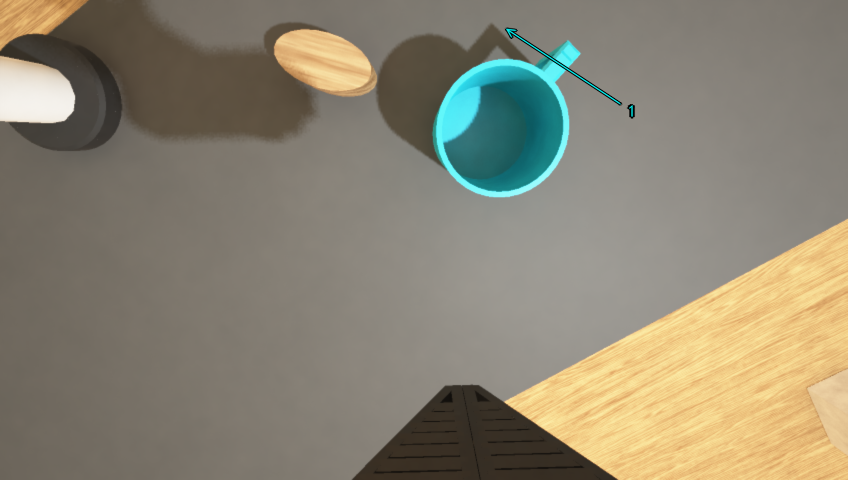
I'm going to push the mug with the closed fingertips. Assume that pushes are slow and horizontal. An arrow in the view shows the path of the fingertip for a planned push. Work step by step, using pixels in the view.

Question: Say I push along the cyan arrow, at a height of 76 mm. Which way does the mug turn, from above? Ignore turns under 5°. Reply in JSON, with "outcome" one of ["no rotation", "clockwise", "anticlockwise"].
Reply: Center of mass: [493, 127]
Path: [620, 103] to [507, 29]
Looking along the push, its line passes 51 mm right of the center of mass.
Pushing on the right turns it counterclockwise.
Answer: {"outcome": "anticlockwise"}
